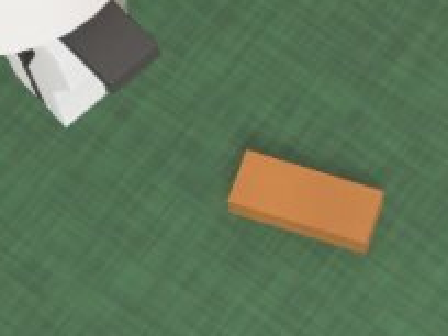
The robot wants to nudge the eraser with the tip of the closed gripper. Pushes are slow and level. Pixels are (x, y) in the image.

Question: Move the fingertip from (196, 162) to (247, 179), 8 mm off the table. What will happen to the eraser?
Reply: It slides along with almost no turn.
